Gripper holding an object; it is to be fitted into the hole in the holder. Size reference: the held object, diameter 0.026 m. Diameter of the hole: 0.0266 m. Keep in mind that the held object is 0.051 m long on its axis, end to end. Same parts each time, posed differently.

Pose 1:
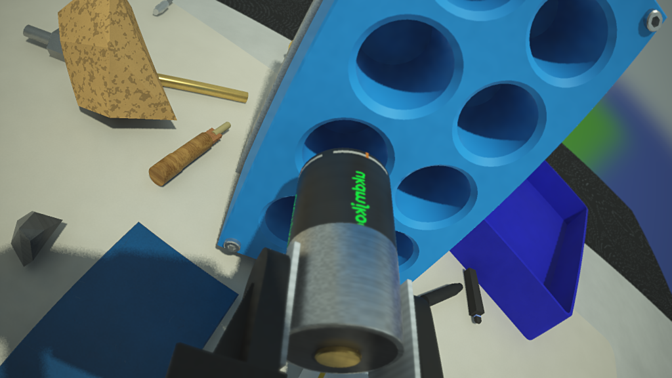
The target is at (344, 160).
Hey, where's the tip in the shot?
(344, 184)

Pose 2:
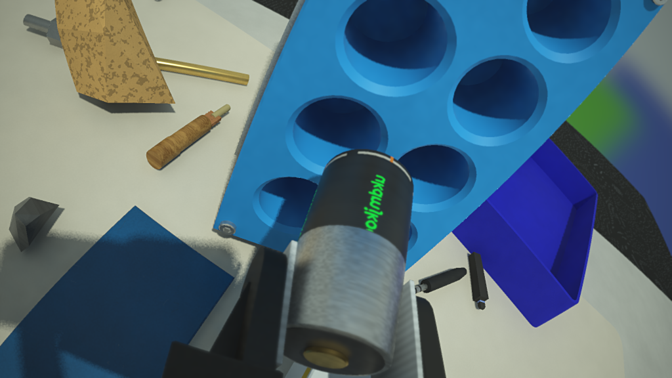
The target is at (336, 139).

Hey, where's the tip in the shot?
(367, 185)

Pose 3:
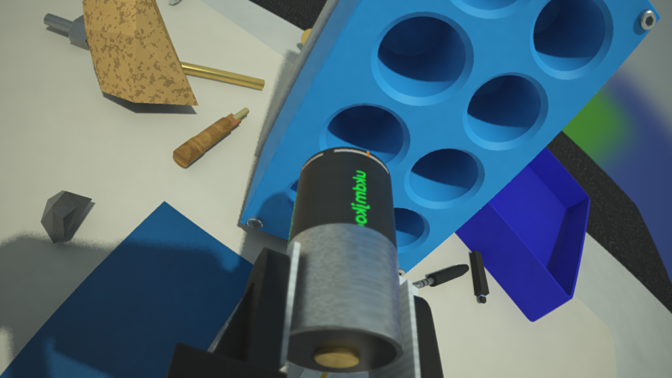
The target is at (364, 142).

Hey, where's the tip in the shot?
(344, 182)

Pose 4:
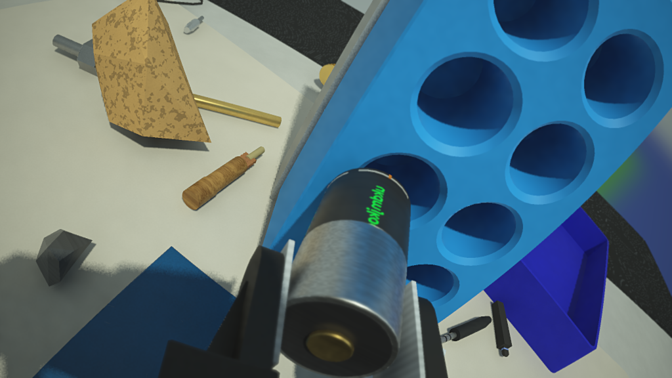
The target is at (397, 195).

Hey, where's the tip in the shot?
(366, 206)

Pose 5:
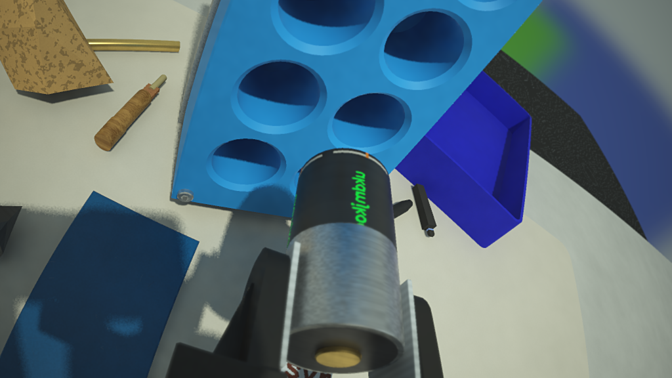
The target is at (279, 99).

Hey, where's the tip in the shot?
(344, 184)
